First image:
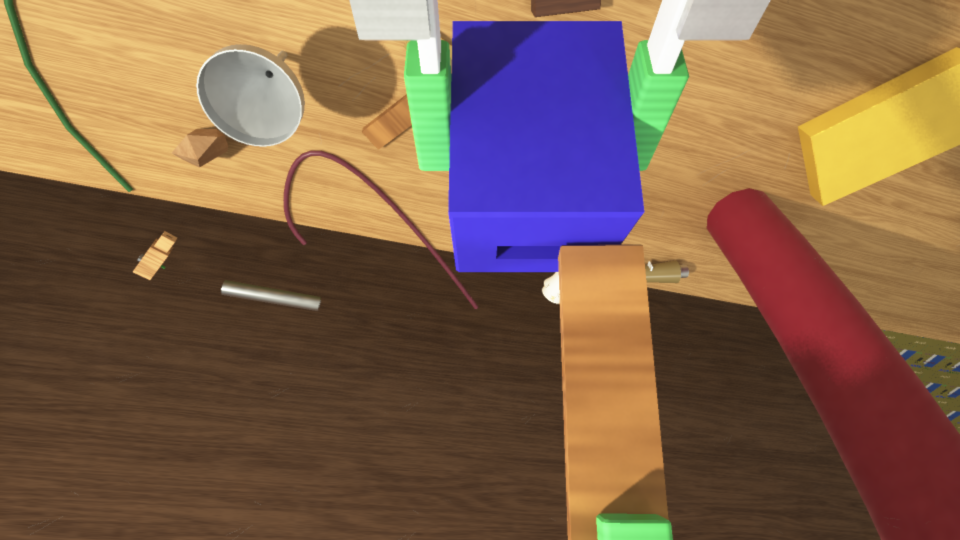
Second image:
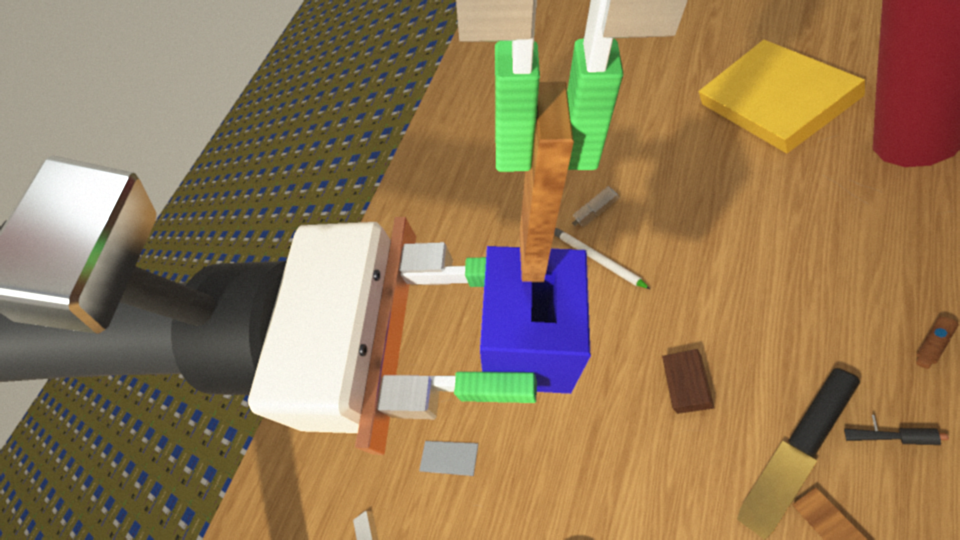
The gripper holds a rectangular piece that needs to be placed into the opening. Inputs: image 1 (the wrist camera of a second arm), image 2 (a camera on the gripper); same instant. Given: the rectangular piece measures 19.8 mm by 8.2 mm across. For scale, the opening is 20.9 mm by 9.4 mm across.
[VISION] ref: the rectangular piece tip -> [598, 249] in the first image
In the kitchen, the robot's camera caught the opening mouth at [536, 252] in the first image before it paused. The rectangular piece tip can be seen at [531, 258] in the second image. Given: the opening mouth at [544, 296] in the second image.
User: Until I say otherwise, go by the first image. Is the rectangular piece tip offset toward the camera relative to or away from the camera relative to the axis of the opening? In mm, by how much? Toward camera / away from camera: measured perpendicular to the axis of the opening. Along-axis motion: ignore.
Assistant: toward, 2.2 mm

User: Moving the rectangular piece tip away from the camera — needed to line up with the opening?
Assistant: yes

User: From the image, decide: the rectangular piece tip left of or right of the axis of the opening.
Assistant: right

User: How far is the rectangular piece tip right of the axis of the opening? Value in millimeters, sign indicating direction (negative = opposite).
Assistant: 15.8

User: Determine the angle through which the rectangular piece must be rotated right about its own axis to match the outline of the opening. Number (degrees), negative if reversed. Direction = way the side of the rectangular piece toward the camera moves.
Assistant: 4

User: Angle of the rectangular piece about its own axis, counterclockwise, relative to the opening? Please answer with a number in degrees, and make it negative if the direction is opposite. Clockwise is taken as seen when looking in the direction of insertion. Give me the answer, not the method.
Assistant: 4

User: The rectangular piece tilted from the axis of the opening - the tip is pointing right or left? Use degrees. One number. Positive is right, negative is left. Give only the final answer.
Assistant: 1

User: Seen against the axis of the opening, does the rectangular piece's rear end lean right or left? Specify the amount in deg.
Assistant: left, 1°

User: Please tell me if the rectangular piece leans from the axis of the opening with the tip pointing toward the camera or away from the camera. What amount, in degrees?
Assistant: 0°
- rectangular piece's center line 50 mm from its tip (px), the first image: [612, 462]
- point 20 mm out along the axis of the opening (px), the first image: [539, 327]
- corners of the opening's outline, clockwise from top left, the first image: [497, 246], [579, 246], [573, 259], [495, 259]
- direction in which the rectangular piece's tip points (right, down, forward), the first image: [0.02, -0.95, 0.32]
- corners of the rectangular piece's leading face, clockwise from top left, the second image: [520, 237], [539, 237], [542, 280], [522, 281]
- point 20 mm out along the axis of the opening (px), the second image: [548, 271]
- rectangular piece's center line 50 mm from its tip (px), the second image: [542, 178]
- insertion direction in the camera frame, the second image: [0.03, 0.47, 0.88]
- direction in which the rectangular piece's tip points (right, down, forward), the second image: [0.02, 0.45, 0.89]
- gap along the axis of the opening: 1.2 mm
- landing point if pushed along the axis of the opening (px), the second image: [531, 260]
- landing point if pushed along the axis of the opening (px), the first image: [598, 245]

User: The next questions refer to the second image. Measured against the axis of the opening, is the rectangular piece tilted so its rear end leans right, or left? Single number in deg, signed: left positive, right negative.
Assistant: -1

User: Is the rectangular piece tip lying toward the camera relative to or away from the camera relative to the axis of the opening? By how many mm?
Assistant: away, 14.4 mm

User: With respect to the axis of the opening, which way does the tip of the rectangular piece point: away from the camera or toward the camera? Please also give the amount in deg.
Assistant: away, 1°
